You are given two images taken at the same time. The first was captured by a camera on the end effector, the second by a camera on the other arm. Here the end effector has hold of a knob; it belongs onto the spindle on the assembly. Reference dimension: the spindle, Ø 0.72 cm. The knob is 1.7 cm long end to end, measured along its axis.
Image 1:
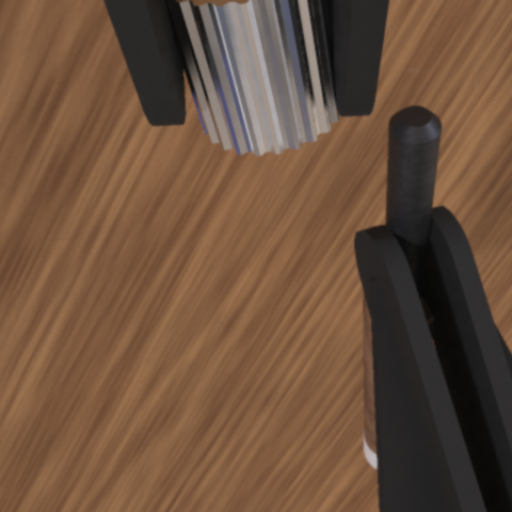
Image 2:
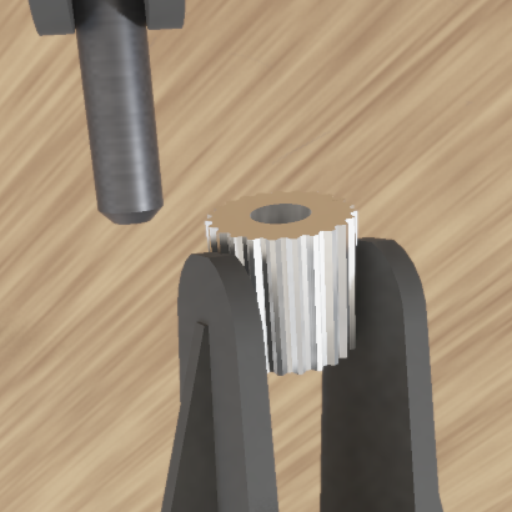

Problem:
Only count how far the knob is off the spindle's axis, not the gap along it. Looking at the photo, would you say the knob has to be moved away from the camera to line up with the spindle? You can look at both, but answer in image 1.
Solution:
Yes
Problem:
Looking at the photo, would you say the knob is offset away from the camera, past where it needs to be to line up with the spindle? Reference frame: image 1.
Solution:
No
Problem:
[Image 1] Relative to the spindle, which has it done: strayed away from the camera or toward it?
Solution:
toward
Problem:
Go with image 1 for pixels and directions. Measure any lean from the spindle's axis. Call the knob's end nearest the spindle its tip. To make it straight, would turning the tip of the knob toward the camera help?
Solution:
No
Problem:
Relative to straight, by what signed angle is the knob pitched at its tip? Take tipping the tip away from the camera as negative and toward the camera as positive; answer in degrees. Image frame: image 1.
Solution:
+8°
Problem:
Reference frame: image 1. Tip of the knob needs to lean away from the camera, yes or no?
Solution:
Yes
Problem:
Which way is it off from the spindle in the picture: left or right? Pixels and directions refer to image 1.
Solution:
Left
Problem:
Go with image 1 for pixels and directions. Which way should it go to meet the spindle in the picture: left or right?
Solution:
Right
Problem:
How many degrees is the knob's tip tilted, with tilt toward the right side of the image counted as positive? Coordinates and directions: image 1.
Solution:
5°
